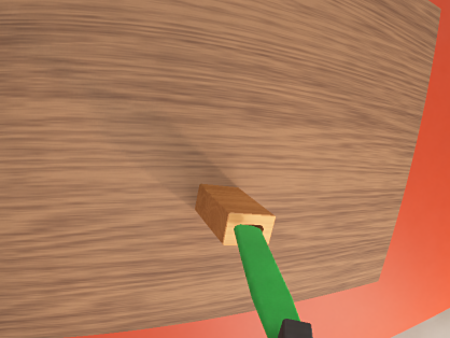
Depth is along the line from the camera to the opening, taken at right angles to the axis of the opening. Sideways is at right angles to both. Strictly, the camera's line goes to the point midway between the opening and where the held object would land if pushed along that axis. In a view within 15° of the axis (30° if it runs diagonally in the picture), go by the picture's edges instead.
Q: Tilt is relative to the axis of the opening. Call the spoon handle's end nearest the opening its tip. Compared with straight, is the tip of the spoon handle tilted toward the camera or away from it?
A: The tip is tilted 15° away from the camera.

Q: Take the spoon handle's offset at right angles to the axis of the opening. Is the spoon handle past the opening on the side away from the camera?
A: No

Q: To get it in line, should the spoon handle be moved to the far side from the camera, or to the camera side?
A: To the far side from the camera, 4.3 mm.
